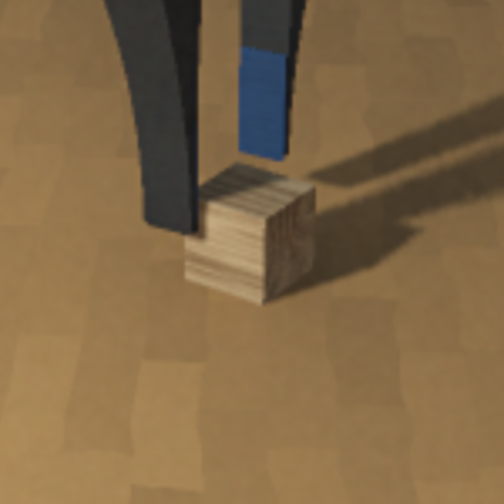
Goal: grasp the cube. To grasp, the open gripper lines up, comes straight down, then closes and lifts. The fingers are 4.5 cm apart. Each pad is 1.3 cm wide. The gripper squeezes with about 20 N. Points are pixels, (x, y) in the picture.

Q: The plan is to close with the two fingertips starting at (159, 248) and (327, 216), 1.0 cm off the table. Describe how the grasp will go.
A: It's held firmly, and lifts cleanly.
